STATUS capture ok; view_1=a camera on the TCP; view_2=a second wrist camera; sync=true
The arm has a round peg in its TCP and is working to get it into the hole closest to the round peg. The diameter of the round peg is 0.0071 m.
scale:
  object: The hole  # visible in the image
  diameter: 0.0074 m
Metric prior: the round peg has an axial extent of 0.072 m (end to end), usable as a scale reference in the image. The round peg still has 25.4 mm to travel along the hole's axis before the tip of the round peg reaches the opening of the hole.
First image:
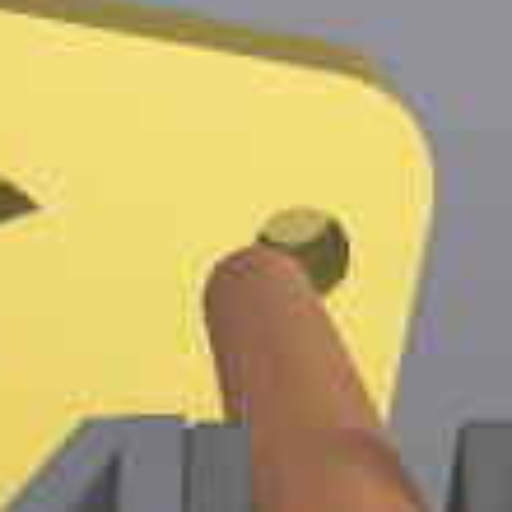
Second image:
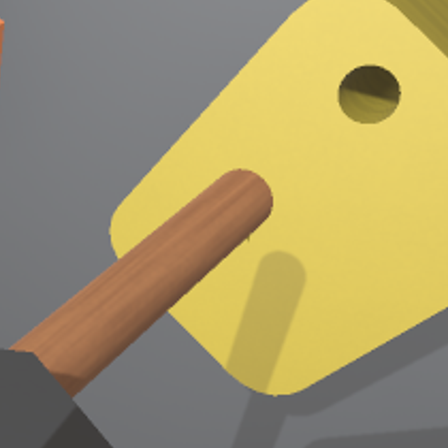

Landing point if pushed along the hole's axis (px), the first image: [252, 220]

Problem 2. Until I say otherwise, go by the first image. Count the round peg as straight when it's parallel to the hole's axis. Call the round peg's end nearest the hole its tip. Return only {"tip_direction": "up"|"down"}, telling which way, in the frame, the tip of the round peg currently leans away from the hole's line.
{"tip_direction": "down"}
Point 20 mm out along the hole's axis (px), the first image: [313, 320]
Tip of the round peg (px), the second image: [242, 199]
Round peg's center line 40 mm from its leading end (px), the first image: [321, 480]

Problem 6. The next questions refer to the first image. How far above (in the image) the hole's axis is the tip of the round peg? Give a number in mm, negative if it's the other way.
2.7

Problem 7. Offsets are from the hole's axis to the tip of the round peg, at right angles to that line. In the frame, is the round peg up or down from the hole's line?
It's up from the line in the frame.
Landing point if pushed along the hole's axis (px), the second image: [332, 107]
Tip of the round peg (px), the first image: [259, 301]
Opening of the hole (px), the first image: [301, 254]

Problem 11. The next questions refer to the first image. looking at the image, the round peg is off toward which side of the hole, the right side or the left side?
the left side

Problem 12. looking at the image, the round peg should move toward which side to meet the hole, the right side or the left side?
the right side
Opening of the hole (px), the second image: [368, 95]

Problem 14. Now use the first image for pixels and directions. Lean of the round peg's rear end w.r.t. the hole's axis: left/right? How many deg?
Right, 3 deg

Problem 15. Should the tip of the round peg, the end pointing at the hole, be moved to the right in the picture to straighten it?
Yes

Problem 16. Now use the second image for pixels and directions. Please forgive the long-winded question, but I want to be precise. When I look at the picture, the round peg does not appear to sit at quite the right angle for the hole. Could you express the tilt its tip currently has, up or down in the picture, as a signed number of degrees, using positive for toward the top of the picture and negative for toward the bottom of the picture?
-3°
